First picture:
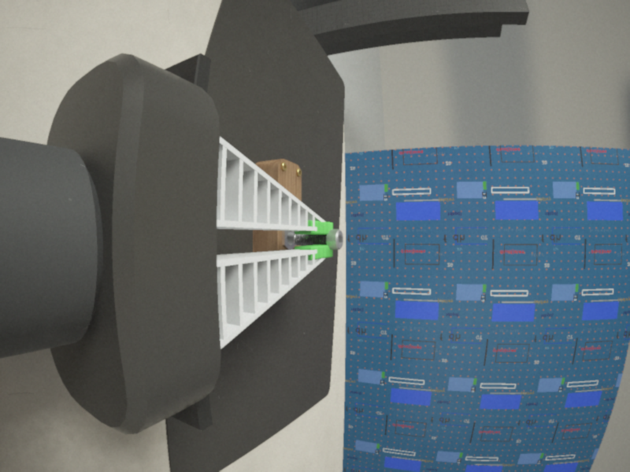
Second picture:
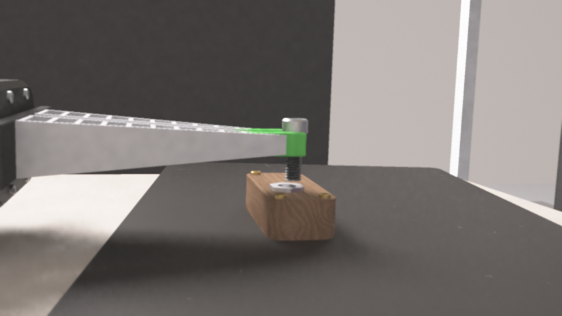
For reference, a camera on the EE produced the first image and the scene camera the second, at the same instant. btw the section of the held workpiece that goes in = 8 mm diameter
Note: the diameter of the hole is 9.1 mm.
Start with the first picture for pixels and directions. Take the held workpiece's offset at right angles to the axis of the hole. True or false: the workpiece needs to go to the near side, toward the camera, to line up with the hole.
True

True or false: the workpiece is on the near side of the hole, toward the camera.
False
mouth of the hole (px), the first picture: [290, 237]
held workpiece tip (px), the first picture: [296, 239]
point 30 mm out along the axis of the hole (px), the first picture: [335, 237]
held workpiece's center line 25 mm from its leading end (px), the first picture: [333, 239]
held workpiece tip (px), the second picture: [293, 180]
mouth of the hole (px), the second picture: [286, 185]
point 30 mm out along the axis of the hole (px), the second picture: [289, 123]
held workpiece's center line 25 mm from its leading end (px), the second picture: [294, 128]
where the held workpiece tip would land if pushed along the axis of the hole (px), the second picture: [292, 185]
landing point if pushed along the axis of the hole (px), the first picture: [292, 239]

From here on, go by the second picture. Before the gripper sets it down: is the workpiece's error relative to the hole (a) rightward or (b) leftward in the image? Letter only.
a

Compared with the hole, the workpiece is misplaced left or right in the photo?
Right
